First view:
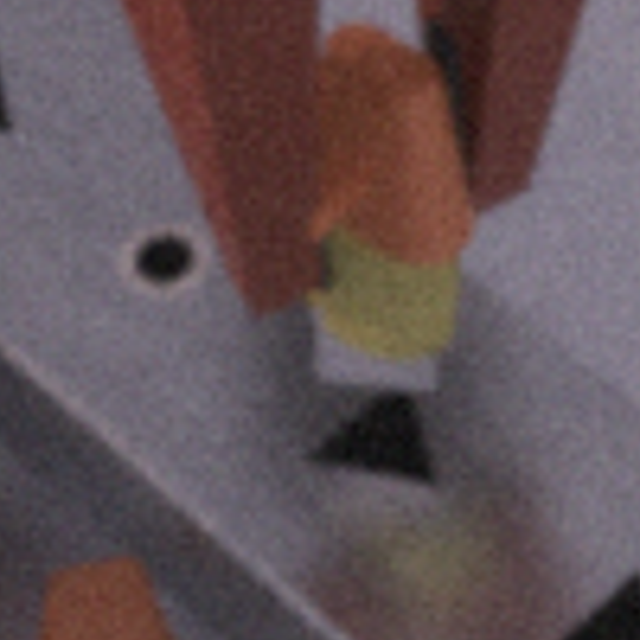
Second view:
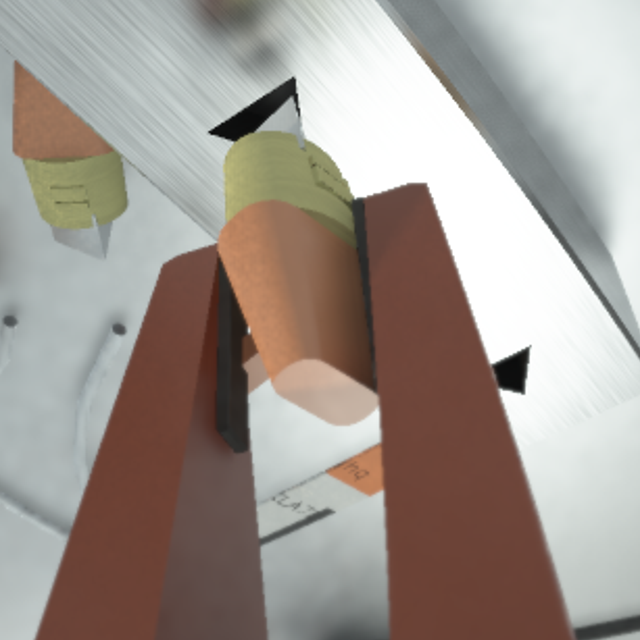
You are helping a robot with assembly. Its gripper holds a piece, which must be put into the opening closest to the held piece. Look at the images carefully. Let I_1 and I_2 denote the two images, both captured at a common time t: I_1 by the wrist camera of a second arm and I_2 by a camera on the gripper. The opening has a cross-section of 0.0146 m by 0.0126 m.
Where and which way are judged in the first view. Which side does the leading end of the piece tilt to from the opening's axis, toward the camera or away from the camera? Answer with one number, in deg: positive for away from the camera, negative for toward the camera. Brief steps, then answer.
If it were straight, the piece would be seen about 35° from end-on
It's seen about 40° from end-on
Its back end leans 40 - 35 = 5° away from the camera, so its leading end points toward the camera
Answer: -5

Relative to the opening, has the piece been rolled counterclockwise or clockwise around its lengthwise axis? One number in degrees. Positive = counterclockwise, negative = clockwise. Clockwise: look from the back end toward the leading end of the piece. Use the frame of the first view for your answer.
8

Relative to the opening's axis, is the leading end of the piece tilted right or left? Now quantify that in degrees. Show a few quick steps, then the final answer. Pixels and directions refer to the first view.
Leading end at (380, 361)
30 mm back along its center line: (381, 143)
If it were straight, that would be at (353, 166)
The difference has a component of 31.0 px right
At about 11.32 px/mm, that's 31.0 / 11.32 = 2.7 mm
Its back end leans asin(2.7 / 30) = 5° that way, so its leading end points left
Answer: left, 5°

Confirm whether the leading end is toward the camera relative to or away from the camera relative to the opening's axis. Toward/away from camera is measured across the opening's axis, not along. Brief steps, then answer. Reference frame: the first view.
The first view: leading end at (380, 361), opening at (382, 440)
The second view: leading end at (277, 143), opening at (269, 125)
Let g be the gap along the axis, d the offset away from the first view's camera, and s the offset to the right in the first view
s ≈ 0.9 mm
In the first view it looks 7.9 mm out along the axis: 0.54 g + 0.84 d = 7.9
In the second view it looks 2.1 mm out along the axis: 0.59 g - 0.81 d + 0.01 s = 2.1
Solving: g = 8.7 mm, d = 3.8 mm
Answer: away
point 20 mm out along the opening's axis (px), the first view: (366, 327)
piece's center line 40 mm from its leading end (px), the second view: (327, 393)
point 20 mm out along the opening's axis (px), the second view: (271, 229)
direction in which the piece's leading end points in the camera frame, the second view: [-0.07, -0.57, 0.82]
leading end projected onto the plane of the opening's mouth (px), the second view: (276, 102)
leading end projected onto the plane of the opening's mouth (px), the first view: (387, 409)

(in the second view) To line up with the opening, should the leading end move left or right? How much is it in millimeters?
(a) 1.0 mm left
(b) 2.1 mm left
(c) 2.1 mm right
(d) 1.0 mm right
a

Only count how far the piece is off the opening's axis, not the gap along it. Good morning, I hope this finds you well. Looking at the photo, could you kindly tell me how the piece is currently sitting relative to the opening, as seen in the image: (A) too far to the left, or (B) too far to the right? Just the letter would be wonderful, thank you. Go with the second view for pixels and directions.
B
